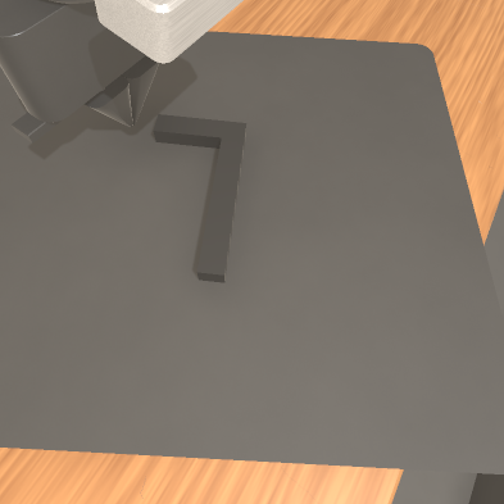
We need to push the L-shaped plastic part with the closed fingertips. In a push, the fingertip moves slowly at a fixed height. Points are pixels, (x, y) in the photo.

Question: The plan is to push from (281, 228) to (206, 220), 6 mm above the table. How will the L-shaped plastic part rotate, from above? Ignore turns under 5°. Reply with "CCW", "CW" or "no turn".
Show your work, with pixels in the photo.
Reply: In the photo, it goes mostly left.
The center of mass is at (214, 175).
The push's line passes below the center of mass.
Pushing left, below the center of mass, turns it clockwise.
Answer: CW
